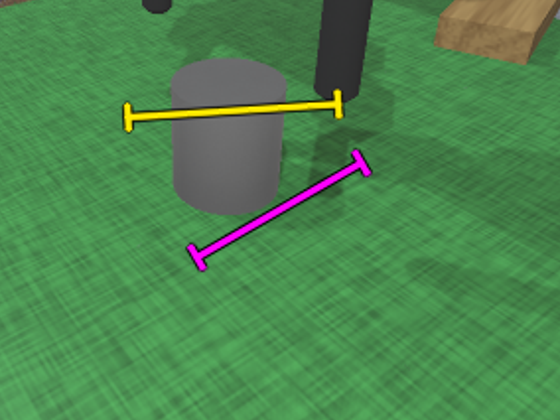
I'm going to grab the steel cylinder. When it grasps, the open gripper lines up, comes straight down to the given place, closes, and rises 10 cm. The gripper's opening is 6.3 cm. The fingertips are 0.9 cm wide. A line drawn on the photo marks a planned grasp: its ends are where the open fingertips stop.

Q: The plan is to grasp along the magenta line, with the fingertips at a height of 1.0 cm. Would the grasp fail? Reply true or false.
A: true
